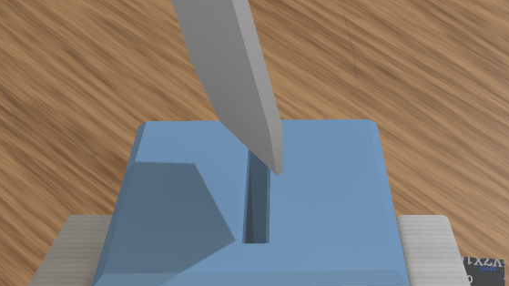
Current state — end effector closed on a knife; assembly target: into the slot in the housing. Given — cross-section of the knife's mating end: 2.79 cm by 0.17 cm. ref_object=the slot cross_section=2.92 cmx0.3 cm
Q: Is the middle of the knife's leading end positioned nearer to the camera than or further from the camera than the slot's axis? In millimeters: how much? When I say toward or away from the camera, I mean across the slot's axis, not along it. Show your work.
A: Tip at (248, 145), slot at (256, 181)
Gap along the axis ≈ 7.0 mm
Pushed straight in, it lands at (250, 189)
Its miss has a component of 7.4 px nearer to the camera
Scale that way ≈ 3.75 px/mm
Offset = 7.4 / 3.75 = 2.0 mm
Answer: 2.0 mm nearer
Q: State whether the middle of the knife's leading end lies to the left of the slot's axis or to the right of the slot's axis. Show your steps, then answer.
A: Tip at (248, 145), slot at (256, 181)
Gap along the axis ≈ 7.0 mm
Pushed straight in, it lands at (250, 189)
Its miss has a component of 5.8 px to the left
Scale that way ≈ 7.12 px/mm
Offset = 5.8 / 7.12 = 0.8 mm
Answer: left
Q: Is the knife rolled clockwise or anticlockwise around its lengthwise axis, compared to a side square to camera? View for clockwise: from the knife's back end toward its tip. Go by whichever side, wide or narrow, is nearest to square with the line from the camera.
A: anticlockwise
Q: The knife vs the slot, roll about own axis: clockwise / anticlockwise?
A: anticlockwise
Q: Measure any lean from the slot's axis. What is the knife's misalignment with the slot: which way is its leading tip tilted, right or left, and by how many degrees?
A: Right, 13 degrees
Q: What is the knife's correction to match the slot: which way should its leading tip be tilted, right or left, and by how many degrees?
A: Left, 13 degrees
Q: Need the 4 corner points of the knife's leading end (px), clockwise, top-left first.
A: (219, 121), (224, 118), (282, 172), (276, 175)
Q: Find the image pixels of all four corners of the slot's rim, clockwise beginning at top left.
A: (248, 132), (268, 132), (265, 241), (241, 241)
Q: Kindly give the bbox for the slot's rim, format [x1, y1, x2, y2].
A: [241, 132, 268, 241]
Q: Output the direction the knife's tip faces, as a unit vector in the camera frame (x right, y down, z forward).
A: [0.22, 0.80, 0.56]
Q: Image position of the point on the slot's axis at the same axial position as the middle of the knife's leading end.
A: (254, 137)
